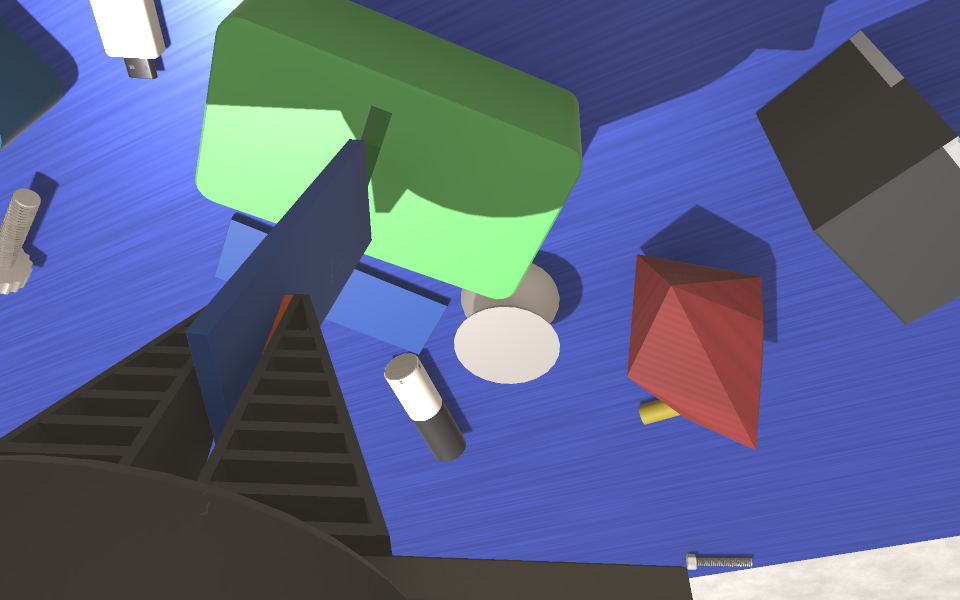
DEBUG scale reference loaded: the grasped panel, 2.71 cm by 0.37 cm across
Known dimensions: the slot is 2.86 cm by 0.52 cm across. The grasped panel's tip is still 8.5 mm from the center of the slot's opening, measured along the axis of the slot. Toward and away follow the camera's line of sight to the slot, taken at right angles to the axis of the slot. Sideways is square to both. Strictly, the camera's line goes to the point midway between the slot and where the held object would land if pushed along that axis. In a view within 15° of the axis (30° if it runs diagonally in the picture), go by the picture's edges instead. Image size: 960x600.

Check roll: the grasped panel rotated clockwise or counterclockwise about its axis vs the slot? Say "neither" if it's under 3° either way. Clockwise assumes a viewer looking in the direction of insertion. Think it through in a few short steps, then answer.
Across its tip, its midline runs from (354, 190) to (368, 192)
Matched to the slot, that would run from (354, 188) to (368, 194)
So it's rolled about 21° counterclockwise
Answer: Counterclockwise
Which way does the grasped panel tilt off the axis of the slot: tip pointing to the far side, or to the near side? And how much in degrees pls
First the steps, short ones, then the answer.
Tip at (361, 191)
50 mm back along its center line: (282, 303)
If it were straight, that would be at (309, 326)
The difference has a component of 10.8 px to the near side
At about 3.69 px/mm, that's 10.8 / 3.69 = 2.9 mm
Its back end leans asin(2.9 / 50) = 3° that way, so its tip points to the far side
Answer: Far side, 3°
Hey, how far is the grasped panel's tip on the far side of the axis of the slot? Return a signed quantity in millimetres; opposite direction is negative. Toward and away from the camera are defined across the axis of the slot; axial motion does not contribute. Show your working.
Tip at (361, 191), slot at (366, 158)
Gap along the axis ≈ 8.5 mm
Pushed straight in, it lands at (368, 173)
Its miss has a component of 14.0 px to the far side
Scale that way ≈ 3.34 px/mm
Offset = 14.0 / 3.34 = 4.2 mm
Answer: 4.2
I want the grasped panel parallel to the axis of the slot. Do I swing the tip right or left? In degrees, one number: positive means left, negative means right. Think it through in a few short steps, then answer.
Tip at (361, 191)
50 mm back along its center line: (282, 303)
If it were straight, that would be at (309, 326)
The difference has a component of 33.4 px left
At about 5.33 px/mm, that's 33.4 / 5.33 = 6.3 mm
Its back end leans asin(6.3 / 50) = 7° that way, so its tip points right
Answer: 7
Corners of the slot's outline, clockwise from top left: (371, 105), (392, 113), (361, 205), (342, 198)
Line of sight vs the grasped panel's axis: 31°
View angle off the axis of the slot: 32°
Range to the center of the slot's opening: 18.7 cm
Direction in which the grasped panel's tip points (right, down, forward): [0.17, -0.55, 0.82]
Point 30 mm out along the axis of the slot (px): (339, 224)
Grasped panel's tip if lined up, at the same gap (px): (359, 175)
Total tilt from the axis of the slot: 8°
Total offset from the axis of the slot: 4.6 mm
